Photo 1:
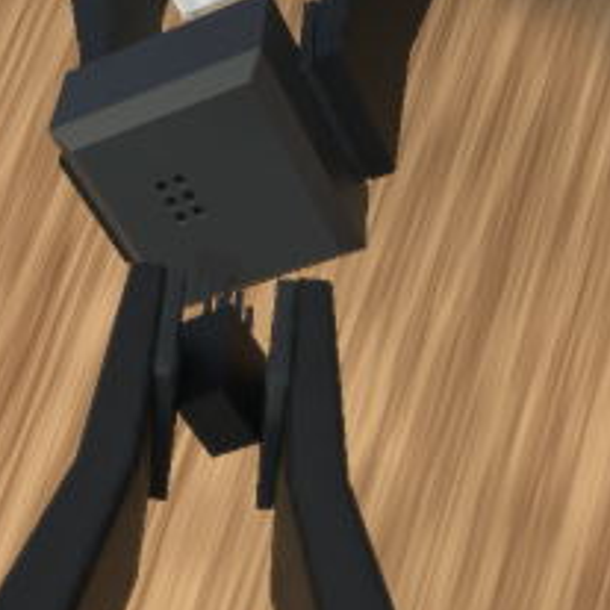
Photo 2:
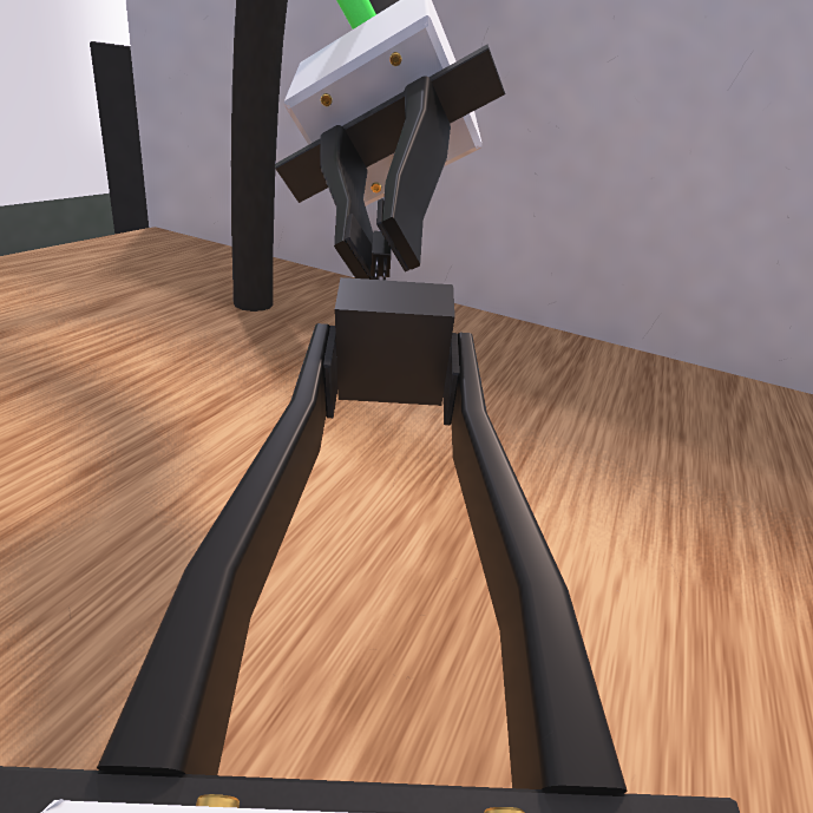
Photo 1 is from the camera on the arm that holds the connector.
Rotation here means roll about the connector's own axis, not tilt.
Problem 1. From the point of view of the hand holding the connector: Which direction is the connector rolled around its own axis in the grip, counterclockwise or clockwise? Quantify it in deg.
counterclockwise, 32 degrees
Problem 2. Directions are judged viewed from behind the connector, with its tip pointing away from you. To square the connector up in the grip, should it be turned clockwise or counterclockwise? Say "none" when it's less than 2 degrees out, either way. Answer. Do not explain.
clockwise
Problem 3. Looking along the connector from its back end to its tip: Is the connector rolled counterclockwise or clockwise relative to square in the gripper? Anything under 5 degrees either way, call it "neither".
counterclockwise
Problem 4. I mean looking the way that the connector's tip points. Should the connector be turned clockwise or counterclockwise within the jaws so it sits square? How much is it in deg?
clockwise, 32 degrees
